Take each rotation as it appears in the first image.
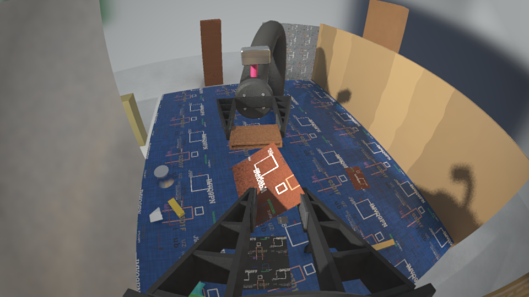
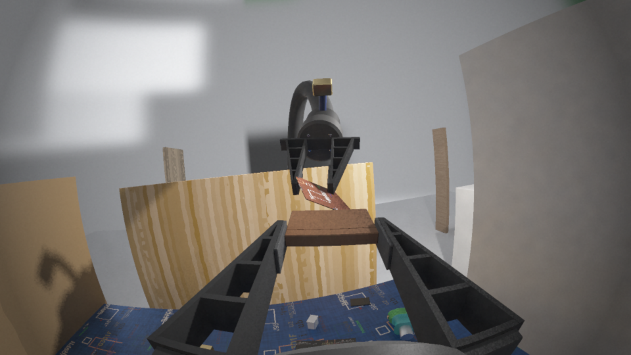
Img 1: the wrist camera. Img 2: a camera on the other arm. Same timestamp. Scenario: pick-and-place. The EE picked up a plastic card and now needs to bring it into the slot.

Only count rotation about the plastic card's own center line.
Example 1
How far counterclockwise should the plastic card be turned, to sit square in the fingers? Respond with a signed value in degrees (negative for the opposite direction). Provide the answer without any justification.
-27
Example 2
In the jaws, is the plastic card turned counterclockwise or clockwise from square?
counterclockwise
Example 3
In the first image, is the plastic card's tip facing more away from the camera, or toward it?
away
